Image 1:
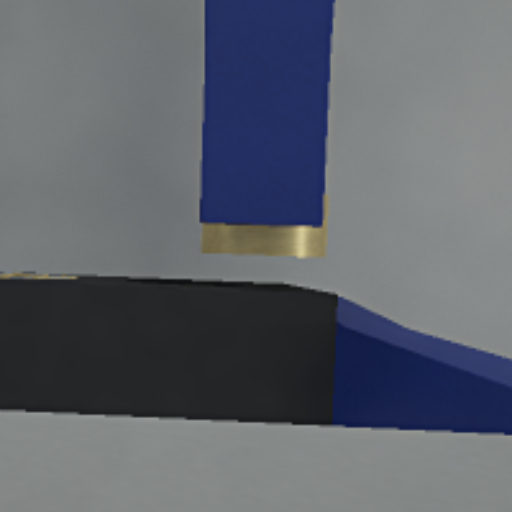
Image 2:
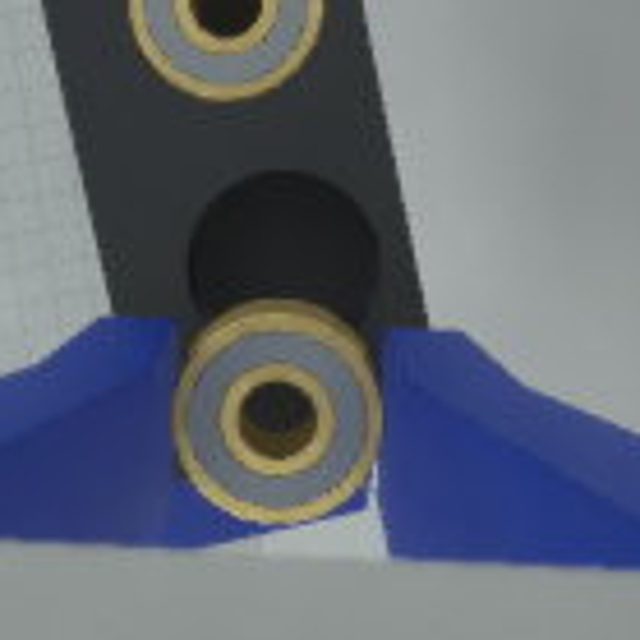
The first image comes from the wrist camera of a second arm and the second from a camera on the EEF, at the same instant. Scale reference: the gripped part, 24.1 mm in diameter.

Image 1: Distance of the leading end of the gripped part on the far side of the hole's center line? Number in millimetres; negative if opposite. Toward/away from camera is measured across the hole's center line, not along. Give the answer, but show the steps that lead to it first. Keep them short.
Leading end at (262, 255), hole at (185, 282)
Gap along the axis ≈ 6.2 mm
Pushed straight in, it lands at (261, 286)
Its miss has a component of 0.3 px to the near side
Scale that way ≈ 0.21 px/mm
Offset = 0.3 / 0.21 = 1.4 mm
So: -1.4
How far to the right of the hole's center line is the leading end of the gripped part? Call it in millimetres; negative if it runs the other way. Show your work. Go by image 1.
Leading end at (262, 255), hole at (185, 282)
Gap along the axis ≈ 6.2 mm
Pushed straight in, it lands at (261, 286)
Its miss has a component of 76.0 px right
Scale that way ≈ 5.08 px/mm
Offset = 76.0 / 5.08 = 15.0 mm
So: 15.0
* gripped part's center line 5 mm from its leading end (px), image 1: (263, 229)
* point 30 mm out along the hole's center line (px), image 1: (191, 134)
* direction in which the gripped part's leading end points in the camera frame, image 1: [-0.04, 1.00, 0.01]
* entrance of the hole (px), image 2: (283, 267)
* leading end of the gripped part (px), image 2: (278, 396)
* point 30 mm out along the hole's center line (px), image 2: (281, 303)
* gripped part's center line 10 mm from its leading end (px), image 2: (277, 415)
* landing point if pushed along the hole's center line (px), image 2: (278, 386)
